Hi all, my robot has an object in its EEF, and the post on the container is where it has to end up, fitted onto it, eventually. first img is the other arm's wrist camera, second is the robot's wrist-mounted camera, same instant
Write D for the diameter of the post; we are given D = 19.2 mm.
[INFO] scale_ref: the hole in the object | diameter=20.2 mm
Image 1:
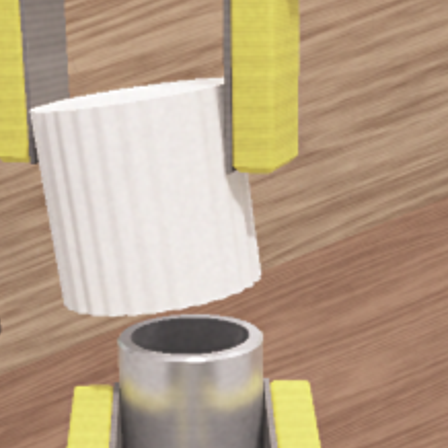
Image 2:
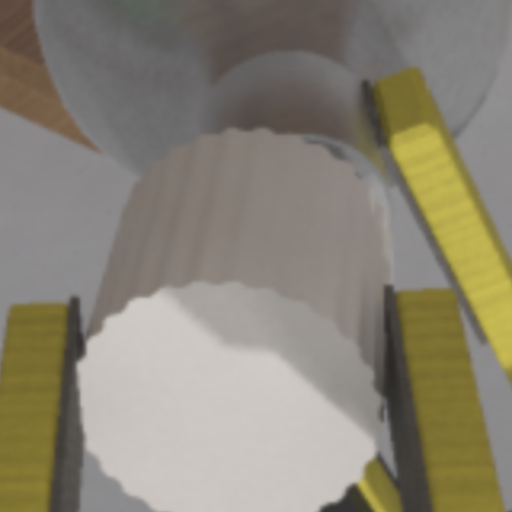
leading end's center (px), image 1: x=162, y=287
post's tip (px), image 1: x=190, y=335
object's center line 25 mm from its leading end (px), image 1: x=132, y=96
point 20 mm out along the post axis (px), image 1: x=186, y=184
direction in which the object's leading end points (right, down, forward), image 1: [0.15, 0.95, 0.27]
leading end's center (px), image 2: x=254, y=248
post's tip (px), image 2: x=295, y=221
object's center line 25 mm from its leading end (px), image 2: x=226, y=408
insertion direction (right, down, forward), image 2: [0.01, -0.52, 0.85]
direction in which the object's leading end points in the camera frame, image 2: [0.13, -0.53, 0.84]
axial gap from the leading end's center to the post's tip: 0.6 cm
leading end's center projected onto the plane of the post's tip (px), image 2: x=252, y=215
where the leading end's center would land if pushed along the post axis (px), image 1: x=163, y=330

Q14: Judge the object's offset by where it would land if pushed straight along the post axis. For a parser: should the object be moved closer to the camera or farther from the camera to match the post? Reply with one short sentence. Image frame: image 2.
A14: It should be moved farther from the camera.

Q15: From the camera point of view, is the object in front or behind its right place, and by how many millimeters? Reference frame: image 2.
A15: In front, 1 mm

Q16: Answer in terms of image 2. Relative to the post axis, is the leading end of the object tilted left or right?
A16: right

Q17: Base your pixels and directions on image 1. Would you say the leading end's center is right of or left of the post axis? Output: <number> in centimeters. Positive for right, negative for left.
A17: -0.4

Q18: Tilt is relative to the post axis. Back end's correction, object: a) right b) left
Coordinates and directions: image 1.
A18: a

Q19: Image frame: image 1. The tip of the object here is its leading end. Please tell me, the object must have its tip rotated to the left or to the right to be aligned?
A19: To the left.
